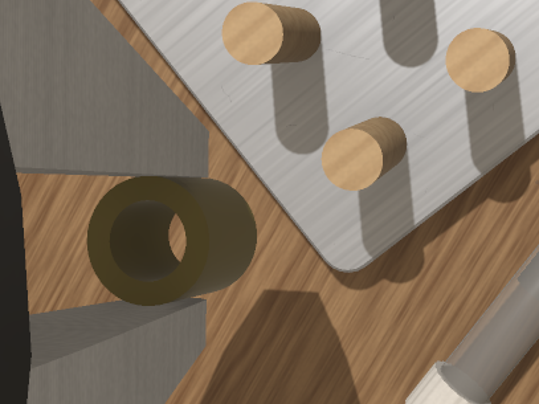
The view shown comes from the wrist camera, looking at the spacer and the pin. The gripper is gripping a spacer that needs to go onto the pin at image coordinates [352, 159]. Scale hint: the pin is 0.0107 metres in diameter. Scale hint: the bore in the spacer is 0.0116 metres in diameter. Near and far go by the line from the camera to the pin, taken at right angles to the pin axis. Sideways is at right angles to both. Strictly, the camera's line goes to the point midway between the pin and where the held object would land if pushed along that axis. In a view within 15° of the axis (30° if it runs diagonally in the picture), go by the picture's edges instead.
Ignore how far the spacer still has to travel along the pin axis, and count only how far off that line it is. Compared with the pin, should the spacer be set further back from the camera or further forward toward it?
Further forward

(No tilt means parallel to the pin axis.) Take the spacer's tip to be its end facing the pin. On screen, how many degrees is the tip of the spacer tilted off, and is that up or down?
9°, down

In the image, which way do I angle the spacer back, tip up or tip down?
Tip up
